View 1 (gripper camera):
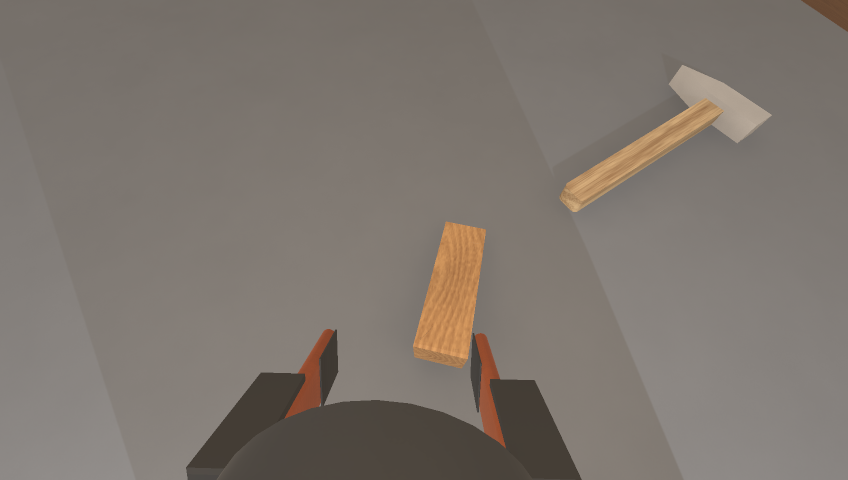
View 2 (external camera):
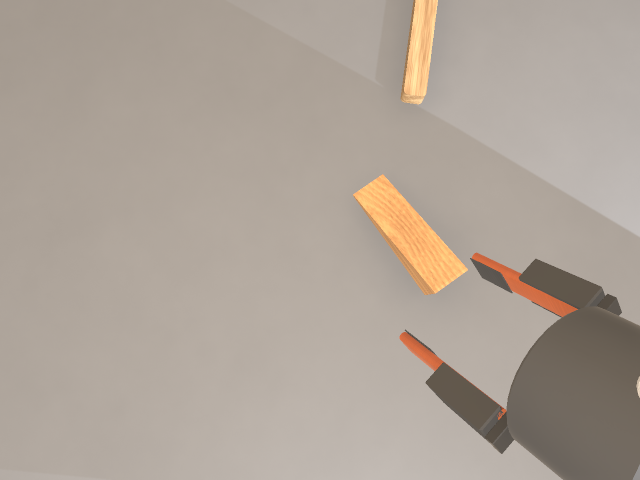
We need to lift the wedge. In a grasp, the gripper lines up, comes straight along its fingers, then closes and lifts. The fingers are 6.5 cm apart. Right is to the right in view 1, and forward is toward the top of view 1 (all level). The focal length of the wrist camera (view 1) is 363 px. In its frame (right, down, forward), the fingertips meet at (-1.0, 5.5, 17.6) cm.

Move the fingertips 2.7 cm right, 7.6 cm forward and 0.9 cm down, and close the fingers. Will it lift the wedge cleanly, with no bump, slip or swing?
No

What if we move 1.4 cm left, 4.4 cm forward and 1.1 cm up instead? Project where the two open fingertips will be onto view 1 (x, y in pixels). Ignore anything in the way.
(315, 258) and (441, 261)

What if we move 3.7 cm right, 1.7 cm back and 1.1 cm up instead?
(413, 385) and (561, 389)
